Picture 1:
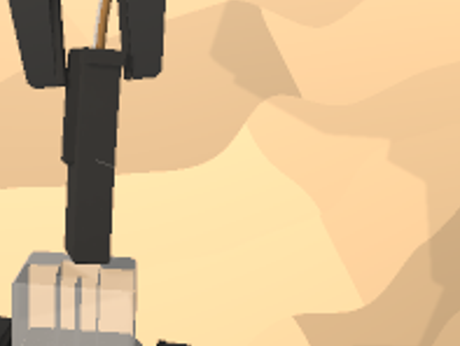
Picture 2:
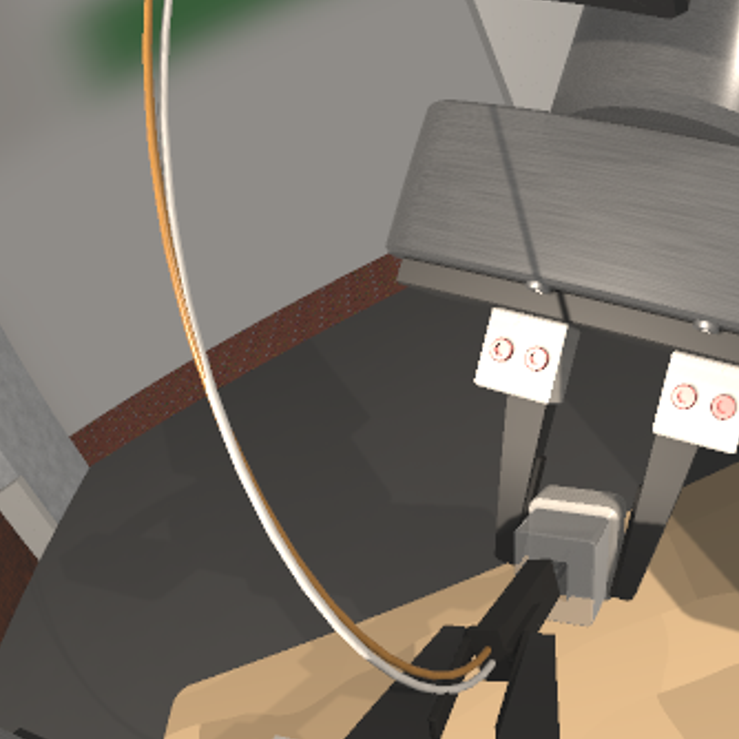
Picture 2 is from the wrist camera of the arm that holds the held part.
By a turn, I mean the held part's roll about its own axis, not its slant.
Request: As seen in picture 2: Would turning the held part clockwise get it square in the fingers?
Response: Yes

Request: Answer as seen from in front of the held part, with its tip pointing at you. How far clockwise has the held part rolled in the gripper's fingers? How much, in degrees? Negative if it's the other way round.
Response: 13

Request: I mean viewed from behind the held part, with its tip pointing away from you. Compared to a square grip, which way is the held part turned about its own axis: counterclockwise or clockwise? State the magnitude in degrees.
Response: Counterclockwise, 13°

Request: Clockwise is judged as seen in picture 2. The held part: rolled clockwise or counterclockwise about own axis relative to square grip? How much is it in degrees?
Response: Counterclockwise, 13°
